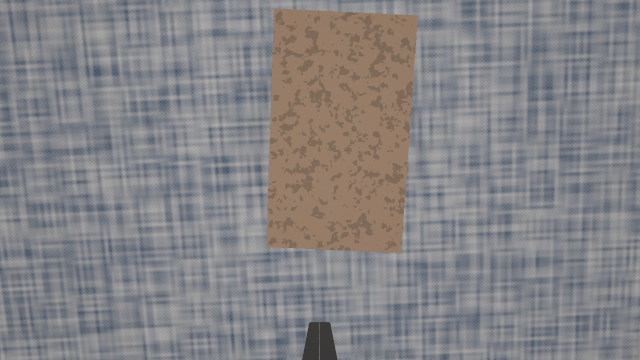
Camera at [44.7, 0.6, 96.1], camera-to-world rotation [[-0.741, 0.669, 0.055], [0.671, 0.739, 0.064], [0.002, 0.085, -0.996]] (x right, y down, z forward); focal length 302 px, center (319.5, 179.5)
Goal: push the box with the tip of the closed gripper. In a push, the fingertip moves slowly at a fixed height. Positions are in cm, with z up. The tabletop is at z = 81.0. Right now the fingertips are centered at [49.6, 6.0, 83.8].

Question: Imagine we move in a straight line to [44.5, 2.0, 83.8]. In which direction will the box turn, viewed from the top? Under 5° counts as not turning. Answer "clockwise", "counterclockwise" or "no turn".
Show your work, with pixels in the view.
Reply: The push goes from [319, 326] to [344, 178].
In the view, it goes mostly up.
The center of mass is at [333, 140].
The push's line passes right of the center of mass.
Pushing up, right of the center of mass, turns it counterclockwise.
Answer: counterclockwise

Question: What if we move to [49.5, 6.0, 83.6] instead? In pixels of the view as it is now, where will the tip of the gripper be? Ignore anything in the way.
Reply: [321, 322]
